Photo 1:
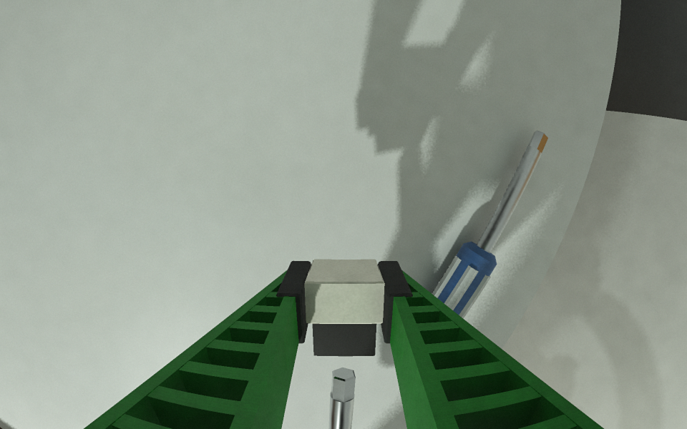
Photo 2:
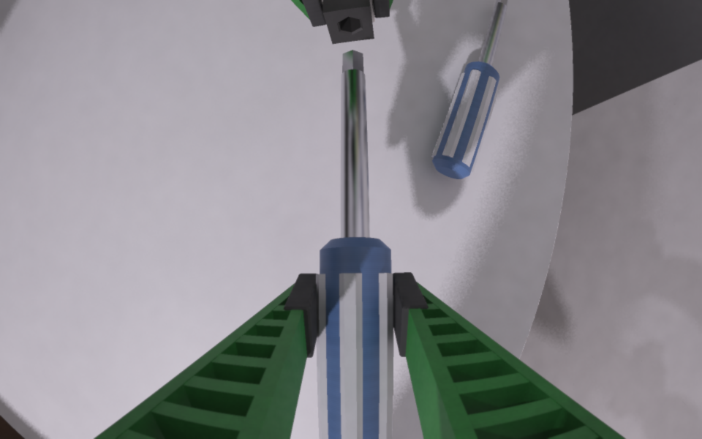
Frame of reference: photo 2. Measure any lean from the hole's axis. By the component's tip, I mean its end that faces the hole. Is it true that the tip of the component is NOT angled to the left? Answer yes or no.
yes
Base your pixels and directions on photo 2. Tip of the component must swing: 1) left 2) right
1
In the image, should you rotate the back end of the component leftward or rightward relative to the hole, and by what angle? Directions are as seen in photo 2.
Rightward, 3.1°
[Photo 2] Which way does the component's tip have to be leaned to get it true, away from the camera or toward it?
Toward
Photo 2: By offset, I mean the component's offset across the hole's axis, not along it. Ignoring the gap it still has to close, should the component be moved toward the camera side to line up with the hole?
Yes
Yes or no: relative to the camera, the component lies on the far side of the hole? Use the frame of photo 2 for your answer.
Yes
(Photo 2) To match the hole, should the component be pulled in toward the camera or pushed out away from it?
Pulled in
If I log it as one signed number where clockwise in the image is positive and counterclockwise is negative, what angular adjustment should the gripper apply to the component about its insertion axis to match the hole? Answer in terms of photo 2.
-6.9°
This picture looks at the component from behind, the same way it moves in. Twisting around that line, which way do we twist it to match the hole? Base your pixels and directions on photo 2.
Counterclockwise.
